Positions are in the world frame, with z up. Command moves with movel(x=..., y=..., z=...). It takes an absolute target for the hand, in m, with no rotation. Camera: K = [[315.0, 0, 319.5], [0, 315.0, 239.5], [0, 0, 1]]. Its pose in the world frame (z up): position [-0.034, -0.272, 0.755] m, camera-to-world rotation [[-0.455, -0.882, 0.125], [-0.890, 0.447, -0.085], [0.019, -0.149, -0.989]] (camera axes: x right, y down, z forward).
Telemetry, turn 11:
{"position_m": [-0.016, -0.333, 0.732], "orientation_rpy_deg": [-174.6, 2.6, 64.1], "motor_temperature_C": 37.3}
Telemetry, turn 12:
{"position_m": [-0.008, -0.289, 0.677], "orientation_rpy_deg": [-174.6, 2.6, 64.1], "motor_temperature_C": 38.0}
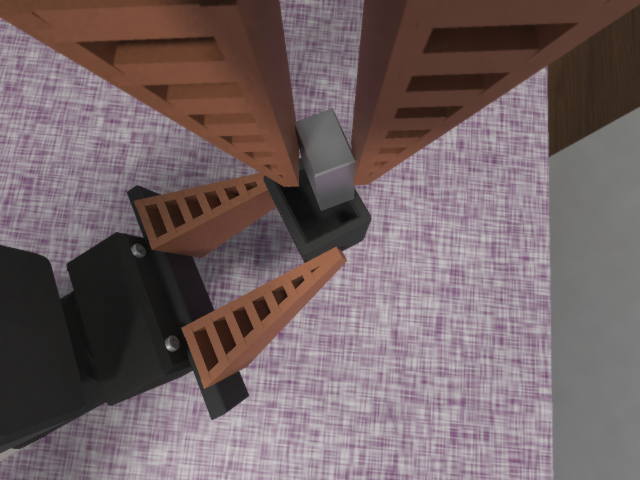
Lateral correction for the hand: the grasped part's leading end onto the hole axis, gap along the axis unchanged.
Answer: movel(x=-0.009, y=-0.284, z=0.677)
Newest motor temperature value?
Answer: 38.0 C
